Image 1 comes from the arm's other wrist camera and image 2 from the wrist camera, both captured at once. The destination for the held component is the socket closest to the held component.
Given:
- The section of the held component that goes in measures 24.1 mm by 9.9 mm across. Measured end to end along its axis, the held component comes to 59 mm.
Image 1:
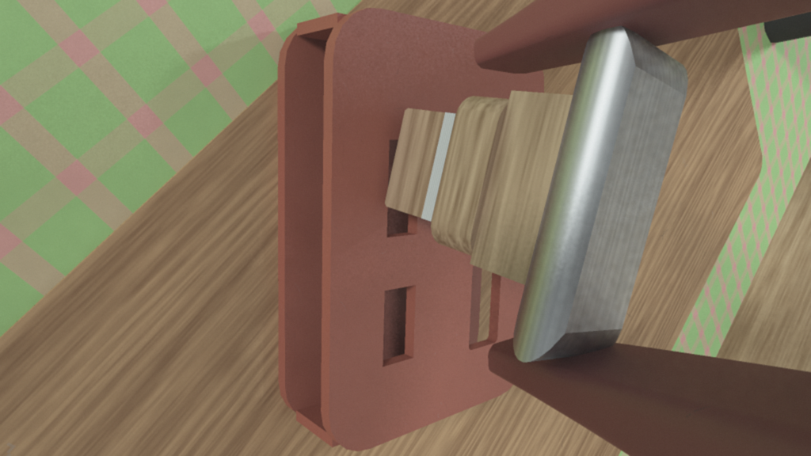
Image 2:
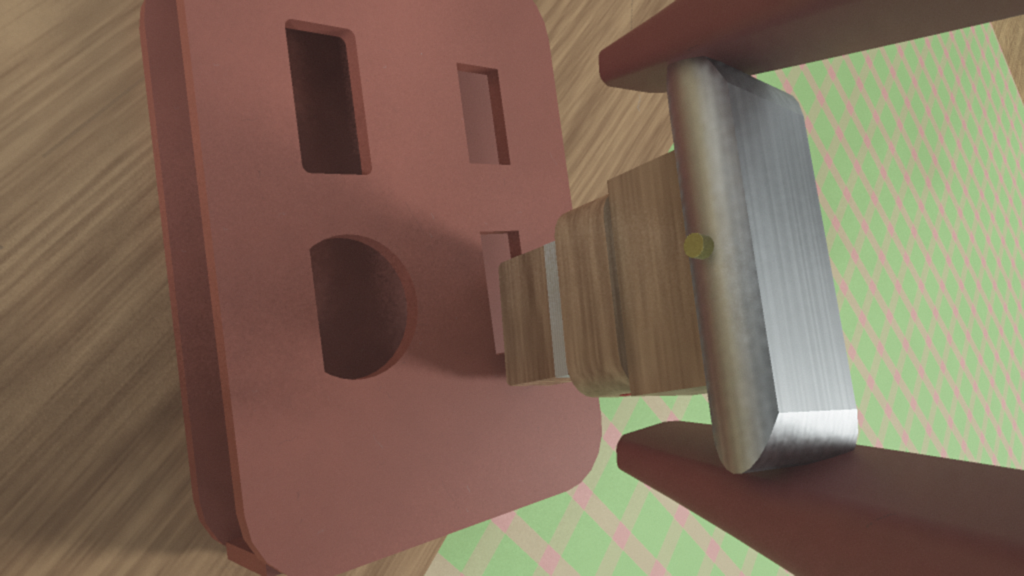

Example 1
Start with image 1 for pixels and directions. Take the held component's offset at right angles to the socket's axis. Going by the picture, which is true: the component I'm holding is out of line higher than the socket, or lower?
higher
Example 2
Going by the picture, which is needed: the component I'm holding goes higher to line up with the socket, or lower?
lower
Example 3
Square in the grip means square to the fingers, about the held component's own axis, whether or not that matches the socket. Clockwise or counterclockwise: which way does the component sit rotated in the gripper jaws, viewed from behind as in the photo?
Clockwise
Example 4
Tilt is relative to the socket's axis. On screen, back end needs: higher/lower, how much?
Higher, 6°
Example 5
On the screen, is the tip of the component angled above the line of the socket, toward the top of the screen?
Yes
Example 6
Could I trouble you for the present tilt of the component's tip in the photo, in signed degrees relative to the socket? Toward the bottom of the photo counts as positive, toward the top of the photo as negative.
-6°
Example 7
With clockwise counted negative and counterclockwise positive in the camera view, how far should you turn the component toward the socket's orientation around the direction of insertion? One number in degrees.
+9°
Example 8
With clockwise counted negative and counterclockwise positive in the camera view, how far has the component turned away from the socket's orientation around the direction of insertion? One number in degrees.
-9°
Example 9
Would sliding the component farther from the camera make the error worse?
No
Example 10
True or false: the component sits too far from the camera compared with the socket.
False
